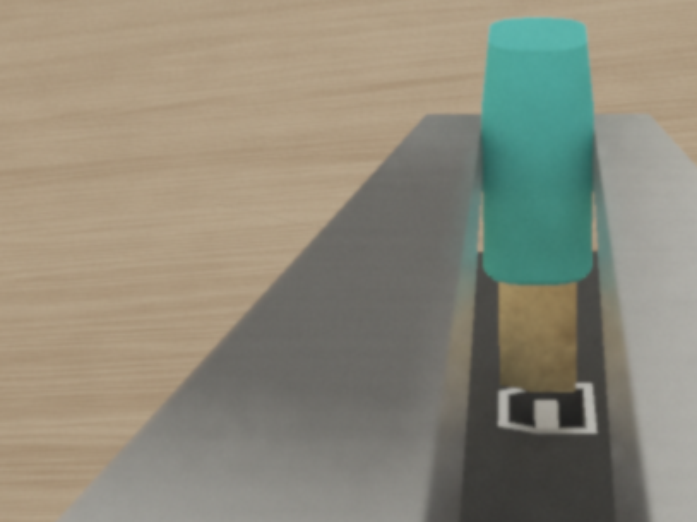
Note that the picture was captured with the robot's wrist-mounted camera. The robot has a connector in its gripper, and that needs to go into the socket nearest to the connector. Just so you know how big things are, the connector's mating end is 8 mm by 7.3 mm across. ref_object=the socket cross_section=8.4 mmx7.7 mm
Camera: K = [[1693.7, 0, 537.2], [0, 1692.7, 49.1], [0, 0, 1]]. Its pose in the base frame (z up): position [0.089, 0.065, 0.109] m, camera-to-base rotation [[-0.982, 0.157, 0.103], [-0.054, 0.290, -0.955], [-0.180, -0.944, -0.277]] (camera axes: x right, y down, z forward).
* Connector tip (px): (537, 373)
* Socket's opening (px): (546, 408)
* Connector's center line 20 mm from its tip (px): (537, 182)
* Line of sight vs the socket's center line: 62 degrees
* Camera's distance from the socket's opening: 17.1 cm
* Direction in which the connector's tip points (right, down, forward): [0.00, 0.96, 0.28]
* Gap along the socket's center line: 4 mm
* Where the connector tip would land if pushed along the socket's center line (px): (537, 408)
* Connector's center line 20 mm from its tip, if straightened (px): (537, 182)
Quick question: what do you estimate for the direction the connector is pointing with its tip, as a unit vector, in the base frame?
[0.18, 0.01, -0.98]
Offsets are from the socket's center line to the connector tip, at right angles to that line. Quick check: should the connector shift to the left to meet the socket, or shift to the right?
It should shift to the right.
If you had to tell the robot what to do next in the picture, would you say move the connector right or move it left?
I'd say move it right.
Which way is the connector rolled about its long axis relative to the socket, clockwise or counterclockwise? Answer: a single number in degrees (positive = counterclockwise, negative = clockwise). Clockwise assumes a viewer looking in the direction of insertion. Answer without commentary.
-1
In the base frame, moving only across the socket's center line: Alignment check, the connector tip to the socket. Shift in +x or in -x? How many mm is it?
1 mm -x
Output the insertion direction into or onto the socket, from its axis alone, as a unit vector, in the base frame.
[0.18, 0.01, -0.98]
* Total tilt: 0 degrees
